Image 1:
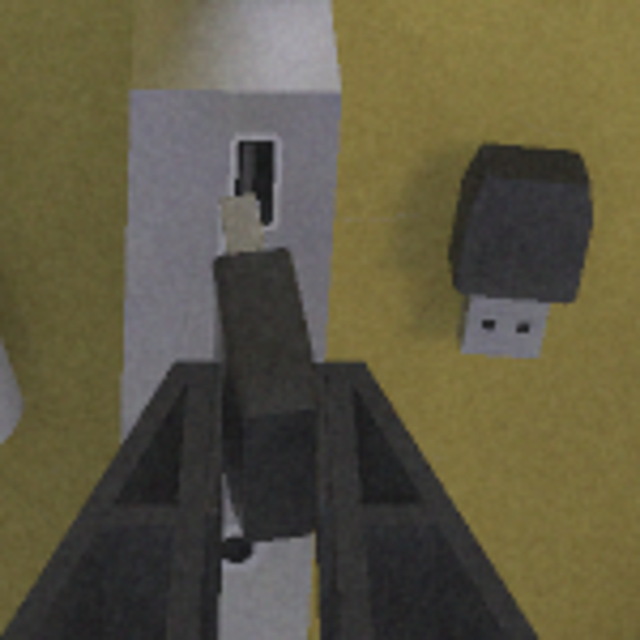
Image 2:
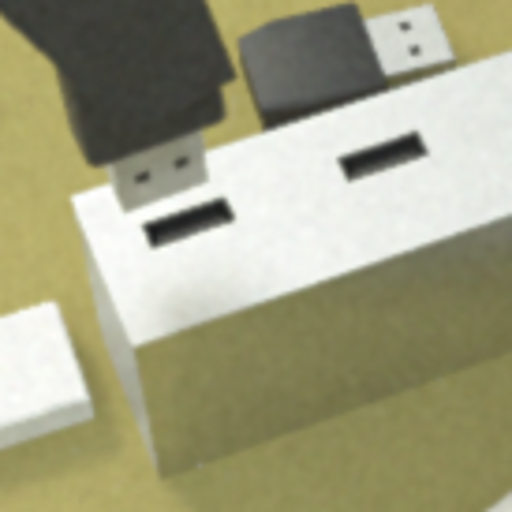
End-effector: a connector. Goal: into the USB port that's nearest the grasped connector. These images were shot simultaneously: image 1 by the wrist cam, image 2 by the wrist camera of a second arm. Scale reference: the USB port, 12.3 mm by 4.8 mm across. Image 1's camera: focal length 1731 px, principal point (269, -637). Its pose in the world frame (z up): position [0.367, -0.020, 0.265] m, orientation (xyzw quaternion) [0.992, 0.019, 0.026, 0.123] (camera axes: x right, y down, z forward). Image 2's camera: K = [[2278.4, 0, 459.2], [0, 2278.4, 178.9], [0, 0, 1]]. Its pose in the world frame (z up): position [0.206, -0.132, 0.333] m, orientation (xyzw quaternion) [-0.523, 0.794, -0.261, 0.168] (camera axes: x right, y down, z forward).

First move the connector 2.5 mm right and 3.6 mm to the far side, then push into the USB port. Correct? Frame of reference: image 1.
Not yet. Tilt the connector's back end 6 degrees left, pivoting on its leading end. Turn it 3 degrees clockwise, as seen from its back end. Then make that move, and guide it straight in.
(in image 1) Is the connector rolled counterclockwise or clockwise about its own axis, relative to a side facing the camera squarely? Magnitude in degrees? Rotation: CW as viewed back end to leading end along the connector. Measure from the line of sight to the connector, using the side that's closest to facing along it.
Clockwise, 8 degrees
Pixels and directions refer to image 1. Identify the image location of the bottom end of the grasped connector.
(236, 238)
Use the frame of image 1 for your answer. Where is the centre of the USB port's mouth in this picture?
(254, 183)
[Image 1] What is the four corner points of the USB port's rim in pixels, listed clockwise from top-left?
(237, 140), (276, 140), (271, 225), (233, 225)
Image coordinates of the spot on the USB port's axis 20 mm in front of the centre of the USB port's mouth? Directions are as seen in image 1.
(261, 308)
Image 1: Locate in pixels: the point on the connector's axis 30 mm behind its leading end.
(276, 459)
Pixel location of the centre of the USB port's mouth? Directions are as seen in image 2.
(188, 222)
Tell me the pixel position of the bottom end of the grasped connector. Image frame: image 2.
(161, 188)
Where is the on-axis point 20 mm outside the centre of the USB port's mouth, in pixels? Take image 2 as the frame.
(174, 132)
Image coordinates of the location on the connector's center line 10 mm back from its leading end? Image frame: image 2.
(151, 135)
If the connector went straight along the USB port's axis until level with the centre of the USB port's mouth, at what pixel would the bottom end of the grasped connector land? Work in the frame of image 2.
(171, 246)
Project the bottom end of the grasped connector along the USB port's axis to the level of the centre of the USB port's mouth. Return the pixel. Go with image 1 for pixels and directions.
(233, 159)
